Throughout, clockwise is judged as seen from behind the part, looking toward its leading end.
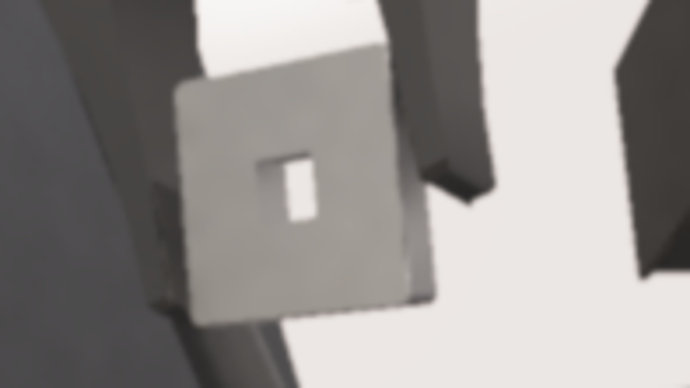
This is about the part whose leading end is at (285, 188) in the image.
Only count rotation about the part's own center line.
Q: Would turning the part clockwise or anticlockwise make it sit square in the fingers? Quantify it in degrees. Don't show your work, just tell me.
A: clockwise, 16°
